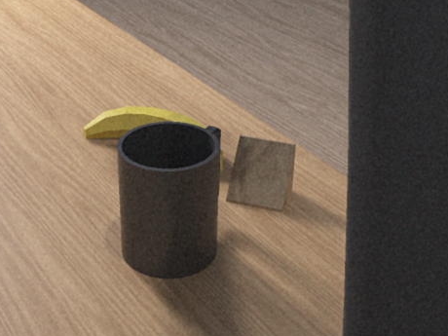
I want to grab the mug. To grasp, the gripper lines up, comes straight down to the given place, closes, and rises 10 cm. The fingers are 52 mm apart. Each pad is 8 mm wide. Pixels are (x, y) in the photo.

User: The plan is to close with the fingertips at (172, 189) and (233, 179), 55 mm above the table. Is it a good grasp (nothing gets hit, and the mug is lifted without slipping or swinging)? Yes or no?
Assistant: Yes
